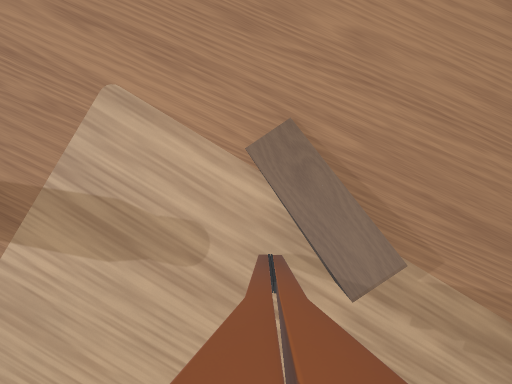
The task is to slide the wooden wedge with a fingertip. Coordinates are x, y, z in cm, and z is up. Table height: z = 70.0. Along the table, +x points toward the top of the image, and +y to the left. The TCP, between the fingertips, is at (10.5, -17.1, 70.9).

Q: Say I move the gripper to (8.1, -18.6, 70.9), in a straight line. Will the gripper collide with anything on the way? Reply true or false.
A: false
